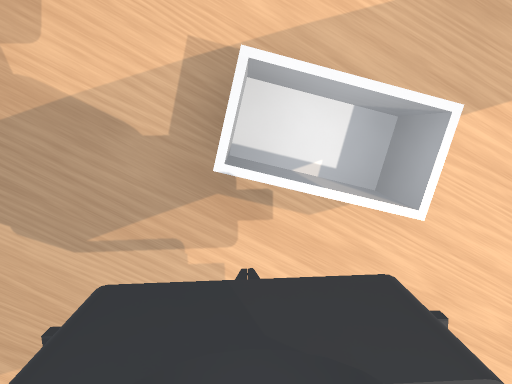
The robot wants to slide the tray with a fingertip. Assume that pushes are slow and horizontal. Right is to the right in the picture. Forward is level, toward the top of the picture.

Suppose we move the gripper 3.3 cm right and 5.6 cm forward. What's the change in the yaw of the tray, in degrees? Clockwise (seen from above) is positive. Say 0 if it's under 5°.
0

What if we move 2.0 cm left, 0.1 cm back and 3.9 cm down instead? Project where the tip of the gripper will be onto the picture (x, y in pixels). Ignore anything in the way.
[213, 251]

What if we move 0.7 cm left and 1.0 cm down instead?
[234, 268]

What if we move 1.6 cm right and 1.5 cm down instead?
[278, 264]

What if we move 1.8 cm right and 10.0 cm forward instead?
[289, 54]

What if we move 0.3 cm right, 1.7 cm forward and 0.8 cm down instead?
[252, 237]

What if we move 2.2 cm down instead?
[247, 259]

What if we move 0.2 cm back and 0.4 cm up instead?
[247, 285]

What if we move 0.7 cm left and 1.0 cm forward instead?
[232, 258]
